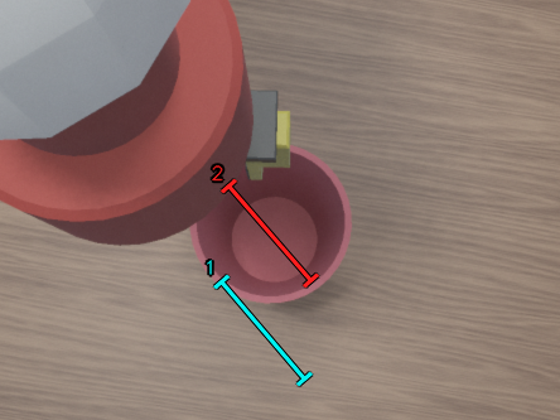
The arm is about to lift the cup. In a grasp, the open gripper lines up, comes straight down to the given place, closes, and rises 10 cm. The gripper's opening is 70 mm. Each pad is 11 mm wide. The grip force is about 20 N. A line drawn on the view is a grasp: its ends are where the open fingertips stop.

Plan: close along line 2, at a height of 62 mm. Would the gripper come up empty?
Yes
